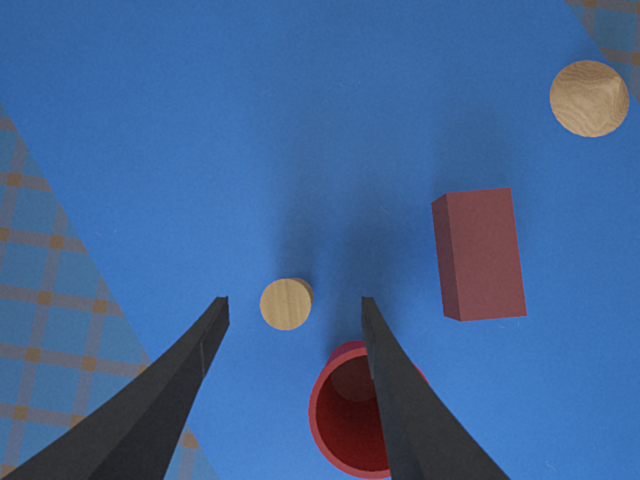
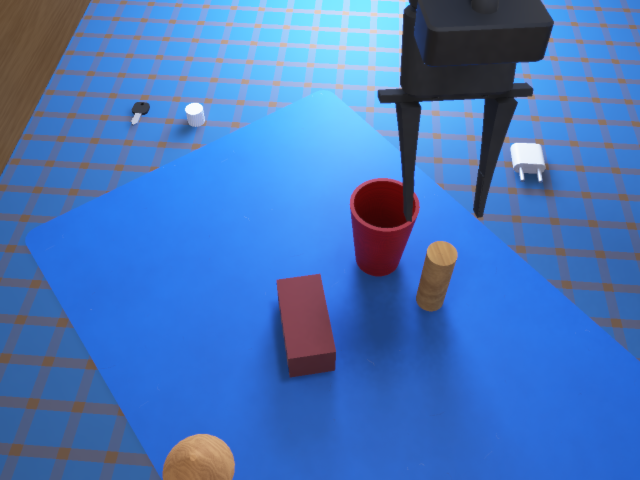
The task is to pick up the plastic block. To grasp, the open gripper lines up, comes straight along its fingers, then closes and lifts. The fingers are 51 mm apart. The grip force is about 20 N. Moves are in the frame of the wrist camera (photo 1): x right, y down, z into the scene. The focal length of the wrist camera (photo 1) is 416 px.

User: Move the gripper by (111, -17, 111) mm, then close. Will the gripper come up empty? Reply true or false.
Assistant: false

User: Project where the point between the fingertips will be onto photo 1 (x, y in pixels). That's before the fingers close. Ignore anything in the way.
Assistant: (475, 255)

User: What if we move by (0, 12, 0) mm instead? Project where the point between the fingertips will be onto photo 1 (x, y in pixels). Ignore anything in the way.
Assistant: (295, 340)

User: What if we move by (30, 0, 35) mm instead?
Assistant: (363, 297)

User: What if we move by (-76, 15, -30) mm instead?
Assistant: (47, 375)

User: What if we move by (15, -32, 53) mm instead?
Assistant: (330, 230)
